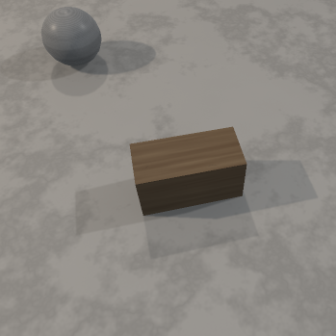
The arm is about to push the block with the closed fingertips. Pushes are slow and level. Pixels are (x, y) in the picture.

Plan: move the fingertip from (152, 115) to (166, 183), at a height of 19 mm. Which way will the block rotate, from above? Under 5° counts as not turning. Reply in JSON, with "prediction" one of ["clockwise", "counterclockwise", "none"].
{"prediction": "counterclockwise"}

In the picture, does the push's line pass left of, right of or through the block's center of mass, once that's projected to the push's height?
Left of it

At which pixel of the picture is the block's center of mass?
(188, 171)
